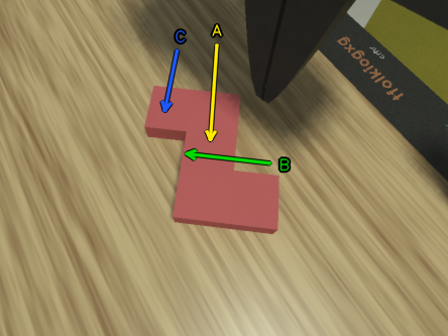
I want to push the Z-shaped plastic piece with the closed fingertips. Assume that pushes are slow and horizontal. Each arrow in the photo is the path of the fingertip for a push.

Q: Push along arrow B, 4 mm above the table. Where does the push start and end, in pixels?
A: From (269, 163) to (186, 153)

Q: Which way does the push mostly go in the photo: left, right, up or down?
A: left

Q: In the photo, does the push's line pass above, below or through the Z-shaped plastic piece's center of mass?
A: Through it

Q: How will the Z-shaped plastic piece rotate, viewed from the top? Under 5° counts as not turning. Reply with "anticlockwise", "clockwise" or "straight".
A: straight
